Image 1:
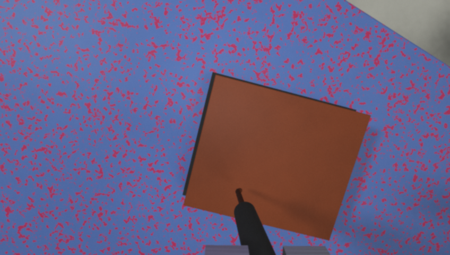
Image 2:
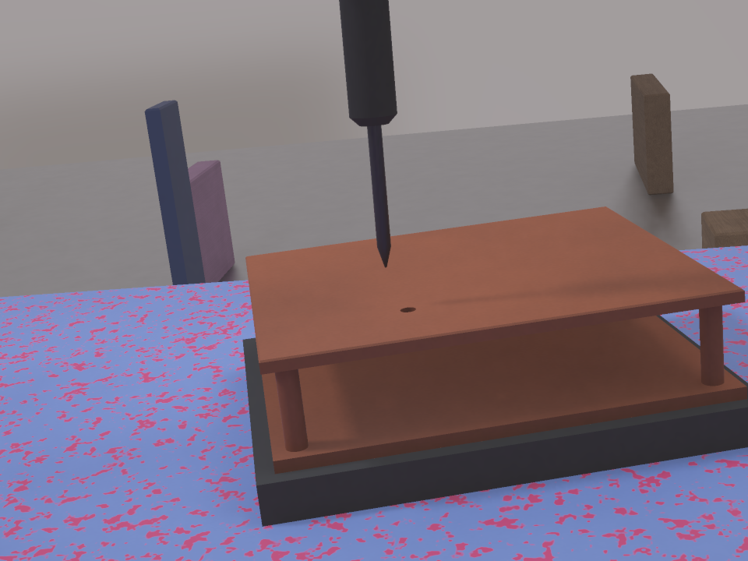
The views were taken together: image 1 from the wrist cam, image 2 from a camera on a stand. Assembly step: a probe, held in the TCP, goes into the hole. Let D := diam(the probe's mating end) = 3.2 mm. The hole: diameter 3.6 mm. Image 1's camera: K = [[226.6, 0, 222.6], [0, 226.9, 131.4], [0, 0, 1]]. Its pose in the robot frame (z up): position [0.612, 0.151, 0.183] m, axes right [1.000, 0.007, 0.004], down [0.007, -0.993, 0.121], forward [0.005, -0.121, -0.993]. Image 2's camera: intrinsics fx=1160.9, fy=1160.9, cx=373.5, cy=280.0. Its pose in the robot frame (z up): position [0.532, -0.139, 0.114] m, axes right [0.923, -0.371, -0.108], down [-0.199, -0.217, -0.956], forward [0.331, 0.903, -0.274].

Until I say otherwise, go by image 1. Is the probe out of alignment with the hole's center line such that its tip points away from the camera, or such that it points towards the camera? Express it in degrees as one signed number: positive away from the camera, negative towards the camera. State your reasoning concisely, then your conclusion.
If it were straight, the probe would be seen about 21° from end-on
It's seen about 20° from end-on
Its rear end leans 21 - 20 = 1° towards the camera, so its tip points away from the camera
Answer: 1

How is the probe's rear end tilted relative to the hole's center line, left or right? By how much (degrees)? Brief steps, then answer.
Tip at (237, 188)
50 mm back along its center line: (250, 228)
If it were straight, that would be at (244, 233)
The difference has a component of 6.2 px right
At about 2.4 px/mm, that's 6.2 / 2.4 = 2.6 mm
Its rear end leans asin(2.6 / 50) = 3° that way, so its tip points left
Answer: 3 degrees right

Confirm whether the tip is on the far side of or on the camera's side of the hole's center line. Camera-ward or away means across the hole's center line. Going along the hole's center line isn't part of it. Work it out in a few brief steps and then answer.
Image 1: tip at (237, 188), hole at (239, 190)
Image 2: tip at (385, 267), hole at (408, 309)
Let g be the gap along the axis, d the offset away from image 1's camera, and s the offset to the right in image 1
s ≈ -1.5 mm
In image 1 it looks -1.2 mm out along the axis: 0.37 g + 0.93 d + 0.01 s = -1.2
In image 2 it looks 10.1 mm out along the axis: 0.95 g - 0.25 d + 0.16 s = 10.1
Solving: g = 9.5 mm, d = -5.1 mm
Answer: camera's side

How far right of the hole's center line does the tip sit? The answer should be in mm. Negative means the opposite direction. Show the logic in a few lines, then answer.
Tip at (237, 188), hole at (239, 190)
Gap along the axis ≈ 9.5 mm
Pushed straight in, it lands at (236, 183)
Its miss has a component of 2.2 px left
Scale that way ≈ 1.47 px/mm
Offset = 2.2 / 1.47 = 1.5 mm
Answer: -1.5
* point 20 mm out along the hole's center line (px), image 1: (242, 203)
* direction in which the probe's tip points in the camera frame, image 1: [-0.05, -0.08, 1.00]
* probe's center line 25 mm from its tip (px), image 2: (376, 157)
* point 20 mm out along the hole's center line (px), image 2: (399, 223)
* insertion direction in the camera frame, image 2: [0.11, 0.96, 0.27]
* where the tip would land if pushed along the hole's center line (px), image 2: (390, 307)

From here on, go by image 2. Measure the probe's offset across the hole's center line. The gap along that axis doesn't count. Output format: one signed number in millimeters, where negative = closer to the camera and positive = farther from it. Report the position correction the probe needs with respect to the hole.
-3.5
